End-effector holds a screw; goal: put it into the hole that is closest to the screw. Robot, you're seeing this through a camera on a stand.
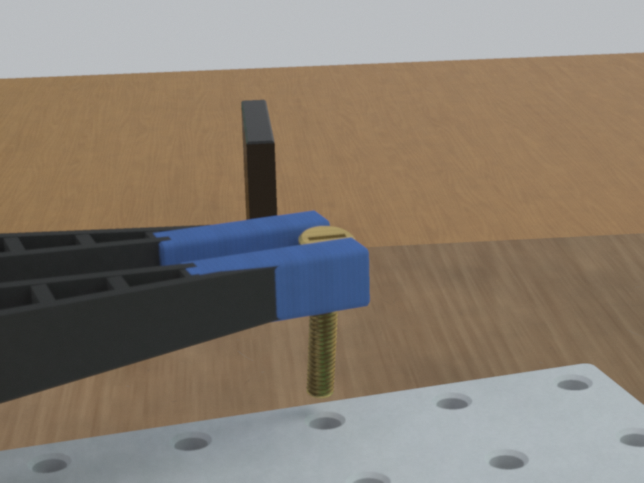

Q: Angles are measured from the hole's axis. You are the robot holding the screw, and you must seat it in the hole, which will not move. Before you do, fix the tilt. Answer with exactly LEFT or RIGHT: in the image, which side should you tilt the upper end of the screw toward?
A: LEFT

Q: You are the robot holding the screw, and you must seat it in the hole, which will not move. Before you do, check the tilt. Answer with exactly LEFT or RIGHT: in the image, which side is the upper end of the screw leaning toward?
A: RIGHT

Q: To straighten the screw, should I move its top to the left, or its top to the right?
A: Top to the left

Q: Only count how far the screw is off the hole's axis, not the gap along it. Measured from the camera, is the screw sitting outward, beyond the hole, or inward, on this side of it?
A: Outward

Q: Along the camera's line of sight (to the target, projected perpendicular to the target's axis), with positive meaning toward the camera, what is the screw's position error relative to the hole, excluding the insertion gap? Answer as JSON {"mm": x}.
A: {"mm": -3.5}

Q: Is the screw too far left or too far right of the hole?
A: left

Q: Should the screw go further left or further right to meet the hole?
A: right

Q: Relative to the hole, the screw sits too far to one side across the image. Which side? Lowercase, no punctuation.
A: left

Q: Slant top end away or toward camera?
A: away

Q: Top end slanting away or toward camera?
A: toward
